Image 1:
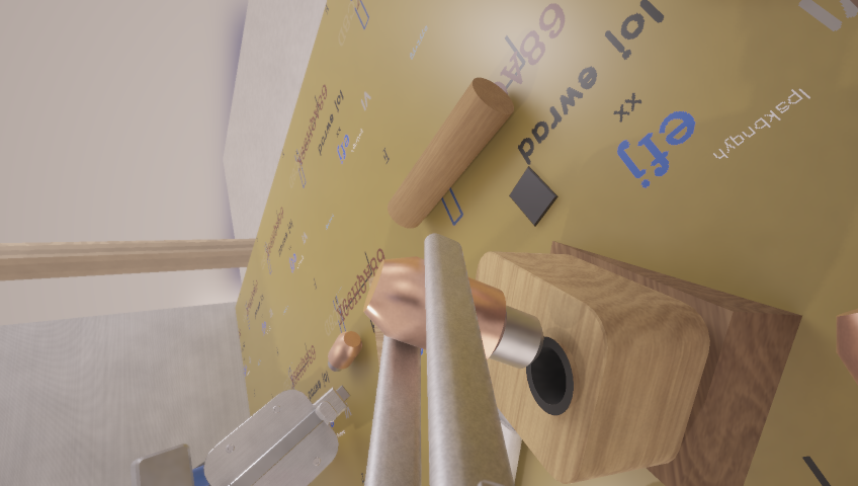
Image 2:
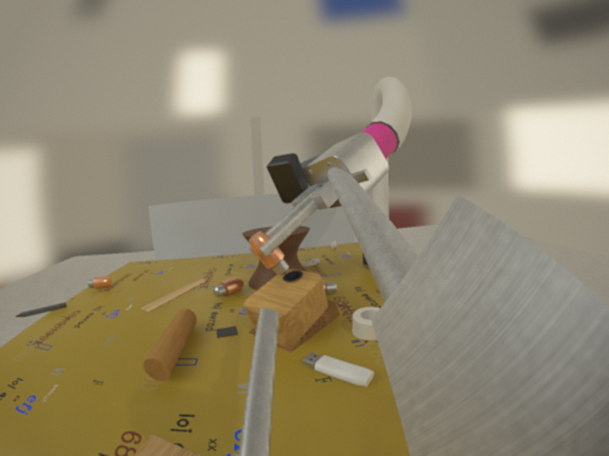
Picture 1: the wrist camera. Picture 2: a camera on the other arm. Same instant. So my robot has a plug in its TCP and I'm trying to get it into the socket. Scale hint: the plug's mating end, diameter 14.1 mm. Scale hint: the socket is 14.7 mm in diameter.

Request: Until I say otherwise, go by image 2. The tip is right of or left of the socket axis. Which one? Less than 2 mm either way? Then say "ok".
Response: Left
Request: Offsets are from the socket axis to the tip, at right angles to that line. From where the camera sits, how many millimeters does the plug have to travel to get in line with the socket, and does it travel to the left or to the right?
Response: 7 mm, to the right
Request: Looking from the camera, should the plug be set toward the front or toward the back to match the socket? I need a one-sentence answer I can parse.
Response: It should be set toward the front.
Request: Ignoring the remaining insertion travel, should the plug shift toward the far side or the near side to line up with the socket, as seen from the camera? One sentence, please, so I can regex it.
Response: It should shift toward the near side.
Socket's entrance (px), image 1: [547, 374]
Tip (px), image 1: [532, 344]
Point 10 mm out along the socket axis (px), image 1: [515, 377]
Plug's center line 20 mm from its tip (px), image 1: [463, 318]
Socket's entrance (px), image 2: [292, 276]
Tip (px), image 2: [283, 271]
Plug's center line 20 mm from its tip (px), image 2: [271, 256]
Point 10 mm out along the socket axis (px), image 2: [290, 267]
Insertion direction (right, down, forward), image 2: [0.22, 0.91, 0.35]
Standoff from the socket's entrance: 5 mm
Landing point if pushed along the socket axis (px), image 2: [285, 275]
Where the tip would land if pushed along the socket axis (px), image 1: [548, 343]
